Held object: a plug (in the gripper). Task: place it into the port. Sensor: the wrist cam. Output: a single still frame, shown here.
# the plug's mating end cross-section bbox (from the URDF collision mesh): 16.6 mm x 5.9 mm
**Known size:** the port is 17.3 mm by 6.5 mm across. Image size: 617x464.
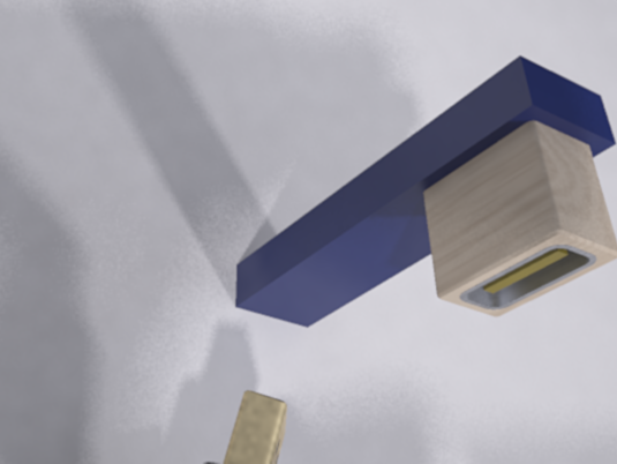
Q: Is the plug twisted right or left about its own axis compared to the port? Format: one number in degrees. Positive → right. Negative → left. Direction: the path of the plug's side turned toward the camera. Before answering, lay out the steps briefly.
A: Across its tip, its midline runs from (245, 404) to (286, 418)
Matched to the port, that would run from (248, 402) to (283, 419)
So it's rolled about 32° left
So: -32
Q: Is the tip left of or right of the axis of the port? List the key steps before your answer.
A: Tip at (265, 411), port at (525, 278)
Gap along the axis ≈ 10.8 mm
Pushed straight in, it lands at (266, 333)
Its miss has a component of 262.3 px left
Scale that way ≈ 7.34 px/mm
Offset = 262.3 / 7.34 = 35.7 mm
So: Left
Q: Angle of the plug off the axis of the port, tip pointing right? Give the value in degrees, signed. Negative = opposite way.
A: 17
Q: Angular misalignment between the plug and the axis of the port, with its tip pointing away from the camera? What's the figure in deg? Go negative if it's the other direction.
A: -2
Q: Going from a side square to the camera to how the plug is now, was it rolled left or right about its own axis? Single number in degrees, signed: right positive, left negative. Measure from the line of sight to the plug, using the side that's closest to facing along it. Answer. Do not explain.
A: -4
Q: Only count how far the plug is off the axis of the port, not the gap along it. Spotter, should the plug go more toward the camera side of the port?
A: Yes
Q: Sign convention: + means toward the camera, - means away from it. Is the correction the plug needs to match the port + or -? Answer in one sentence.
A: The correction is +.
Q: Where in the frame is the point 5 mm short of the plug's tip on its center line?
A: (255, 449)
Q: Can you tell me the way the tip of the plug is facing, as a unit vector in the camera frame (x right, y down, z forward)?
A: [0.28, -0.76, 0.59]
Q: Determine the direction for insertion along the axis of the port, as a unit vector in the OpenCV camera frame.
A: [0.01, -0.74, 0.67]
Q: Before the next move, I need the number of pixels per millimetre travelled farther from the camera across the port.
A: 3.5
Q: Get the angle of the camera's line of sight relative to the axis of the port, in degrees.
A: 65°
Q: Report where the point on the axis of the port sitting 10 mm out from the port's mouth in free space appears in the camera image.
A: (541, 356)
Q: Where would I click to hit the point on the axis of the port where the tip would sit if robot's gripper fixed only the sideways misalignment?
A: (542, 363)
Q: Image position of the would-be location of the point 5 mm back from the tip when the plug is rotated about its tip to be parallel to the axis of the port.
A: (265, 450)
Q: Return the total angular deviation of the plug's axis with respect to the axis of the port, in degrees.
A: 17°
